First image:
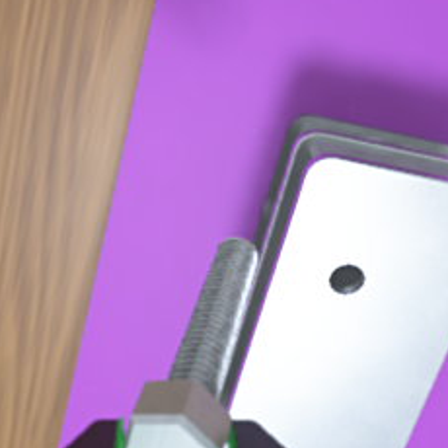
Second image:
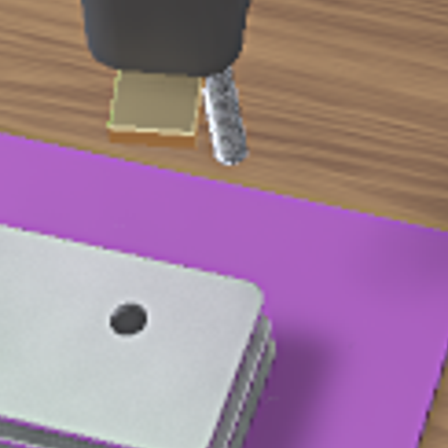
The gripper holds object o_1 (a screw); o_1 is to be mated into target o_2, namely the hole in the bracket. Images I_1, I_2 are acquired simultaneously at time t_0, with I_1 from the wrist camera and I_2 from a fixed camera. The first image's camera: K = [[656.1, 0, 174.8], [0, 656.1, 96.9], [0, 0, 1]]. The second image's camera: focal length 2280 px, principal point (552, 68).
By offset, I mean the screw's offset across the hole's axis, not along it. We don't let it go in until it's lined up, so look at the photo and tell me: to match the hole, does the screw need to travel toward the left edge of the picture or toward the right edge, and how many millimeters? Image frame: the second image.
Toward the left edge, 34.8 mm

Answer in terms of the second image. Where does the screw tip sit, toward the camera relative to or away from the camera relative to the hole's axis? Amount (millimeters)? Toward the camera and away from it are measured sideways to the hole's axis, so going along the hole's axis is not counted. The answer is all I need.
18.3 mm away

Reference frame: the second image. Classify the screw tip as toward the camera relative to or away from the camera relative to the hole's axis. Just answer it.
away

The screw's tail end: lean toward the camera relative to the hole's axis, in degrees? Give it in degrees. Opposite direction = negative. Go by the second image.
-16.4

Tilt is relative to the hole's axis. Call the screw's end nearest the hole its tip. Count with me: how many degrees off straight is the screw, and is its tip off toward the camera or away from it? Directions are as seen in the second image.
16.4 degrees, toward the camera.

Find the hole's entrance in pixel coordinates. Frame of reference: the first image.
(346, 279)

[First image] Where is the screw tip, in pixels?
(237, 253)

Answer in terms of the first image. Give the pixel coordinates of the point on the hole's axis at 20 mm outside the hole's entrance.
(369, 335)

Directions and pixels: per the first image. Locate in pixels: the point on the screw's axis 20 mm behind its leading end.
(213, 326)

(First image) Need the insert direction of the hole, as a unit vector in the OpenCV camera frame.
[0.00, -0.33, 0.94]

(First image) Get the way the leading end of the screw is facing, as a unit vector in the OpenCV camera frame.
[0.28, -0.37, 0.89]

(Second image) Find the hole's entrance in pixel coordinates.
(128, 319)

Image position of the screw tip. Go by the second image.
(232, 155)

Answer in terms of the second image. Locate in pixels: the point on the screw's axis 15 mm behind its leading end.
(222, 107)

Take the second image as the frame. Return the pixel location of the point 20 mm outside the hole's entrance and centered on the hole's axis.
(114, 279)

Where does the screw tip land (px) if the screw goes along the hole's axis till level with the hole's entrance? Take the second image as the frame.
(247, 216)

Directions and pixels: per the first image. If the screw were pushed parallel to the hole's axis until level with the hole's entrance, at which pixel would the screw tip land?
(226, 183)

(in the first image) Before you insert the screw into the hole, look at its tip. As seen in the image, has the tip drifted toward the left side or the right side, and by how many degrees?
The right side, 16.5 degrees

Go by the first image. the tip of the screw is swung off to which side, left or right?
right

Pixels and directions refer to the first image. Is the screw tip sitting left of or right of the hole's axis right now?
left
